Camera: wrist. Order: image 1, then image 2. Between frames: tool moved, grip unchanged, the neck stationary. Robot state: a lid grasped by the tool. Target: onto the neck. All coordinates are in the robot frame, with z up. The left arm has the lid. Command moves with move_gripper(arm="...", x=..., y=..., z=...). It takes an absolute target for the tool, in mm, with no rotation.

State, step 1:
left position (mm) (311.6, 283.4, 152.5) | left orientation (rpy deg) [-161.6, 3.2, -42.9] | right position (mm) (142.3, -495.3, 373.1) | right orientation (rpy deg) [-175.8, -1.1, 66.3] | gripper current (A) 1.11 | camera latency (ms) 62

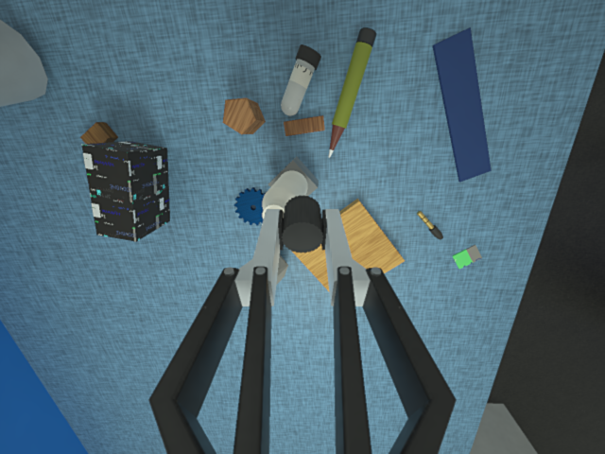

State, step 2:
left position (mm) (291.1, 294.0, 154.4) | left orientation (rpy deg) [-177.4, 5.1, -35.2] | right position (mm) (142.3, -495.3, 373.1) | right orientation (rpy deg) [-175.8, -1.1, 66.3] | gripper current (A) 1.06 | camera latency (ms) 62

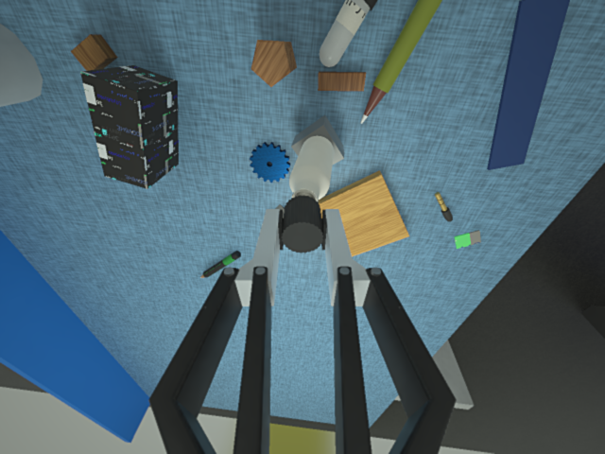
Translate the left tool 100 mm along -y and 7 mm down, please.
move_gripper(arm="left", x=291.1, y=194.0, z=147.4)

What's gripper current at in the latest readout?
1.06 A
